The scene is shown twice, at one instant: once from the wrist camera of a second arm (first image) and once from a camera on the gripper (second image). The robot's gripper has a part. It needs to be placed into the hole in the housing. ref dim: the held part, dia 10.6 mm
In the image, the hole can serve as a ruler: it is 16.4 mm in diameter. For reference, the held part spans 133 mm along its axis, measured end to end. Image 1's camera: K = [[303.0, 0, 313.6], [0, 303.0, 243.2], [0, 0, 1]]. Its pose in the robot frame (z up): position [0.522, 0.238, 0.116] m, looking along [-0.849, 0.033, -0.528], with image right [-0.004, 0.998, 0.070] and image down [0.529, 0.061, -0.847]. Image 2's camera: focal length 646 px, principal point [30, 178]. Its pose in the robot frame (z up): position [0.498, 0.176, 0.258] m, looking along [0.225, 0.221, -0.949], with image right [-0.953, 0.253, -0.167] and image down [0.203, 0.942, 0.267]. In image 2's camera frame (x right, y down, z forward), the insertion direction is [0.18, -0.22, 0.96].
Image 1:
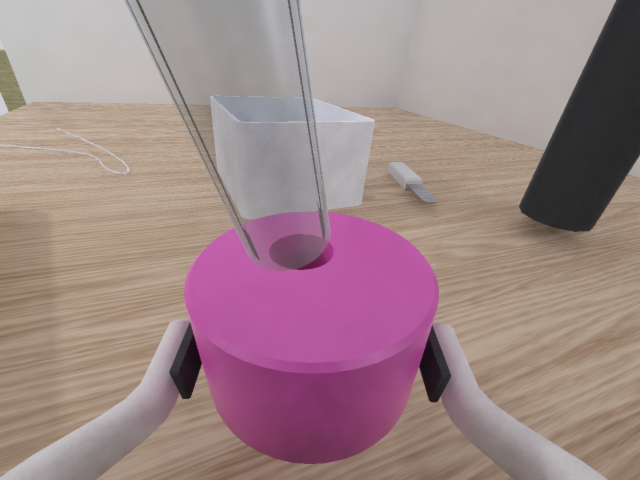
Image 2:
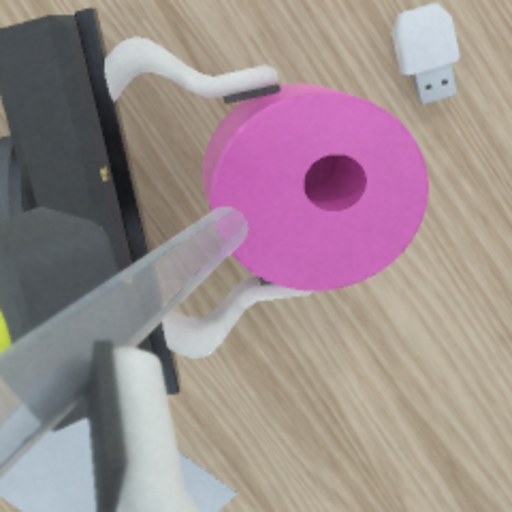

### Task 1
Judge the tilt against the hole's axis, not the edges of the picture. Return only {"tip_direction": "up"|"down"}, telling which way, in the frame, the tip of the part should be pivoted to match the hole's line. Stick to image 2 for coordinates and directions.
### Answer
{"tip_direction": "up"}
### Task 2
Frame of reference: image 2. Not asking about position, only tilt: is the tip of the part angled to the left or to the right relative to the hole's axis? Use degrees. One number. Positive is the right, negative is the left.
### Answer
20
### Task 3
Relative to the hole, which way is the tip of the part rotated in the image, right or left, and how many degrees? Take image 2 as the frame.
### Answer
Right, 20 degrees
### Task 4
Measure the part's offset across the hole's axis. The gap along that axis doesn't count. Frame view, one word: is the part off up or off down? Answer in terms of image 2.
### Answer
down
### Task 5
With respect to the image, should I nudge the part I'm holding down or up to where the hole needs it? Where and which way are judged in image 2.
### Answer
up
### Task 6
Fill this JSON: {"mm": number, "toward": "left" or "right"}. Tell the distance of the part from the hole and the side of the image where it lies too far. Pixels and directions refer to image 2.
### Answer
{"mm": 31.0, "toward": "left"}
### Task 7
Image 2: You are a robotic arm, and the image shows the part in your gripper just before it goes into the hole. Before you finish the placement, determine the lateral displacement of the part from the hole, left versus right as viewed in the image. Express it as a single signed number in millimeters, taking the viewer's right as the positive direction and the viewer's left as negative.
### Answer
-31.0 mm
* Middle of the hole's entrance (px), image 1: [301, 250]
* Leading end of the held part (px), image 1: [287, 235]
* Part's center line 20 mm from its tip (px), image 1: [232, 53]
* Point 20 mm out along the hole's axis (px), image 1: [301, 173]
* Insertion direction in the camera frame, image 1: [-0.02, 0.85, 0.53]
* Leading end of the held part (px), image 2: [226, 227]
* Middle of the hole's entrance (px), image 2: [334, 183]
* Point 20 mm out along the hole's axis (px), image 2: [356, 201]
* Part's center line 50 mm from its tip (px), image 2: [163, 278]
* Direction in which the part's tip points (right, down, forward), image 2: [0.50, -0.13, 0.86]
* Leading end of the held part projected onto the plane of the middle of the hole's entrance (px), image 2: [217, 204]
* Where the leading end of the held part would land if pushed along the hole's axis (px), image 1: [291, 357]
